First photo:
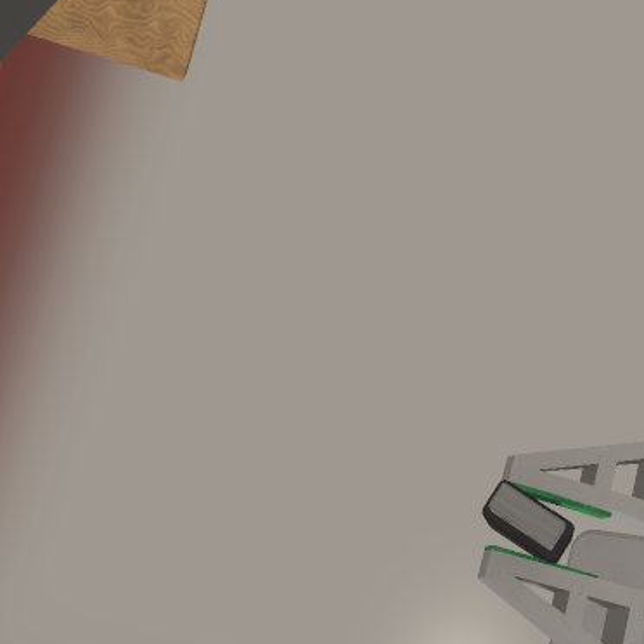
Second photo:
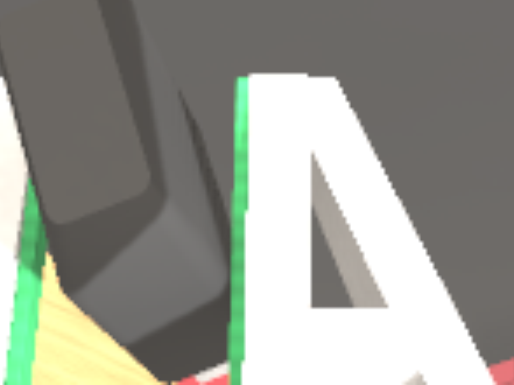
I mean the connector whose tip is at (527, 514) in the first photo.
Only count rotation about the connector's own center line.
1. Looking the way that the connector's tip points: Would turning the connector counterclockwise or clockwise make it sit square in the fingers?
clockwise

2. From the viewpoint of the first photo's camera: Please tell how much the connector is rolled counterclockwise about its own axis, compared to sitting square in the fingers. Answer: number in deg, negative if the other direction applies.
-19.5
